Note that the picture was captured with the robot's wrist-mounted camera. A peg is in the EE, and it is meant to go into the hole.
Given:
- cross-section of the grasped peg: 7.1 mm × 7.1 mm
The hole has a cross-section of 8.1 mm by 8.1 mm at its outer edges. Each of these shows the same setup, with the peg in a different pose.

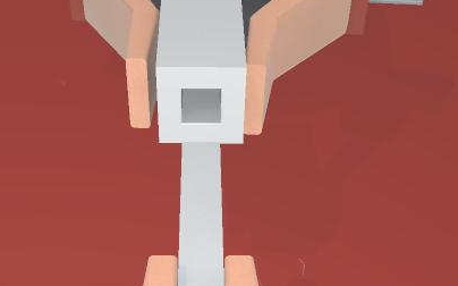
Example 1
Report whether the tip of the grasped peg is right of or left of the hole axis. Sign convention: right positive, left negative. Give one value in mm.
0.0
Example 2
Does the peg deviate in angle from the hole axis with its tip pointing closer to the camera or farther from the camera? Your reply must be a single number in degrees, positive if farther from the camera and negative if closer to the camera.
0
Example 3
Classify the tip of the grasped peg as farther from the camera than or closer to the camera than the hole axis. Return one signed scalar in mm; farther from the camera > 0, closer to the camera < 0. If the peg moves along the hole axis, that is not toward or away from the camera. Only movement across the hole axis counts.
0.0

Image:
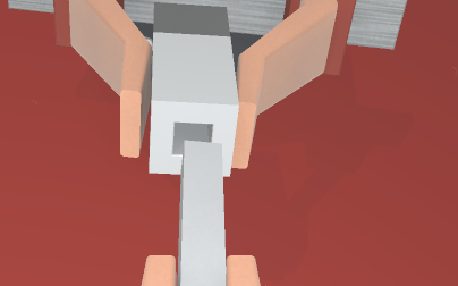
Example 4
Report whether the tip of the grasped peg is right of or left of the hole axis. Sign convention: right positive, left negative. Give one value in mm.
1.6
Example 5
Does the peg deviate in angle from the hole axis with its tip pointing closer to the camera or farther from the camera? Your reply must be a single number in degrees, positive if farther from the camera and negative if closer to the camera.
-1
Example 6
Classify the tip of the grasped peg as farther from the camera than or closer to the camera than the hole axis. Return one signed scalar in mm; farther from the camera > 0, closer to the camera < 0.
-7.3

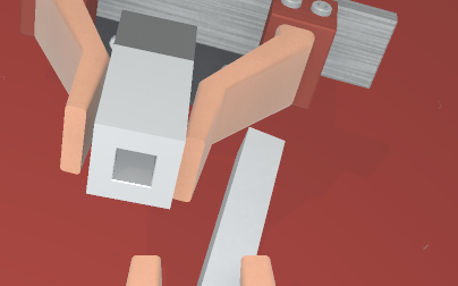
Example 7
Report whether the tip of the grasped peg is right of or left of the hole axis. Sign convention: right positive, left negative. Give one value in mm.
24.4
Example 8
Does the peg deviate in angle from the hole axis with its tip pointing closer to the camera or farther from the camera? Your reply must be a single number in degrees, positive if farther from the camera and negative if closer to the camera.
-5
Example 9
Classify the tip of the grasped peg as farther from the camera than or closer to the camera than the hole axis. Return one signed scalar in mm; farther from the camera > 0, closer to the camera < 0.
-12.7

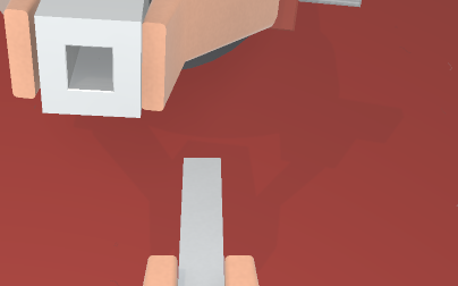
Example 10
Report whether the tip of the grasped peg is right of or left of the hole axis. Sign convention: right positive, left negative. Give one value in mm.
22.6
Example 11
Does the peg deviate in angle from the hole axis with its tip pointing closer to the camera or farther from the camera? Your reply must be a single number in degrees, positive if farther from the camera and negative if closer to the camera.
1
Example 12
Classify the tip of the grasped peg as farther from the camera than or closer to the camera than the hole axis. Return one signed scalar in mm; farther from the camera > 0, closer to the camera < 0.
18.0

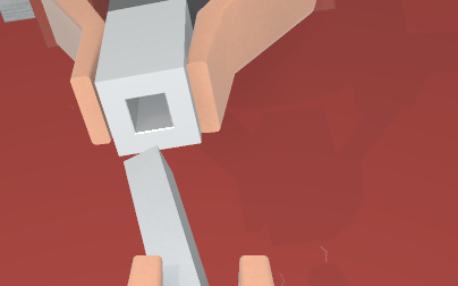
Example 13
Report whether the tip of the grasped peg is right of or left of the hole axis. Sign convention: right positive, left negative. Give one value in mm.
0.5
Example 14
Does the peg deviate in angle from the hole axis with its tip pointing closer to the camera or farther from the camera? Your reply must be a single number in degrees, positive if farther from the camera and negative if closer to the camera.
4
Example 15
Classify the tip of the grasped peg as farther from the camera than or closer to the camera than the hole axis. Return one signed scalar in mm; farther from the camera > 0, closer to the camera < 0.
1.5

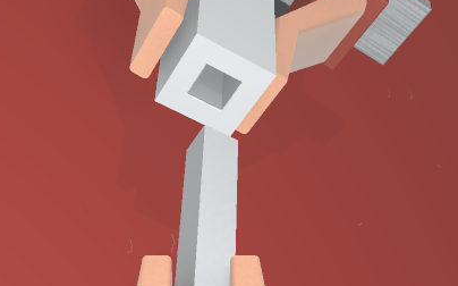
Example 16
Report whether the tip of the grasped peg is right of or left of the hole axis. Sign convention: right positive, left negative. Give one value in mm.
0.2
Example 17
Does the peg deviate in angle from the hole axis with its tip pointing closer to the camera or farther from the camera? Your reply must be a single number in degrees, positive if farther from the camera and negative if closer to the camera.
0
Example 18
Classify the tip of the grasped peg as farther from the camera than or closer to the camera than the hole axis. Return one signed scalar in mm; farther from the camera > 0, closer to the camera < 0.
0.3

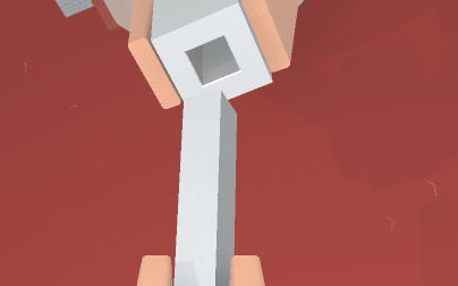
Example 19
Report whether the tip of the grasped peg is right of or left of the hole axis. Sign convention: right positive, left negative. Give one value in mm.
-0.7
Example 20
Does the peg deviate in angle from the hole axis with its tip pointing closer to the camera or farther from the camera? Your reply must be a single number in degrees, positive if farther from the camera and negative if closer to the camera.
-20
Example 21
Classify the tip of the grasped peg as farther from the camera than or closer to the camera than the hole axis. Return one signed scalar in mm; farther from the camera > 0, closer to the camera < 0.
-1.8

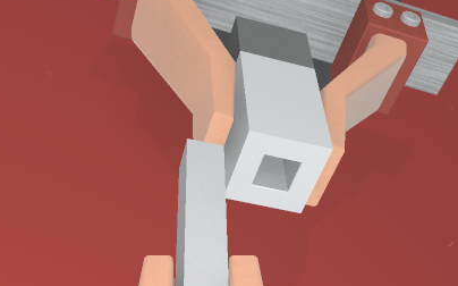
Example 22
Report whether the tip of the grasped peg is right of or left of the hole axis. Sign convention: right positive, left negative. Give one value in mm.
-14.7
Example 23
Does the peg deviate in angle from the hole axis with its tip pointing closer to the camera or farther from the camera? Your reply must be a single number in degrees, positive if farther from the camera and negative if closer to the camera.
2
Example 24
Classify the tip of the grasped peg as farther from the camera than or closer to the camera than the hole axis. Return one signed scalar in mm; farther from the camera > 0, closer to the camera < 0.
-13.0
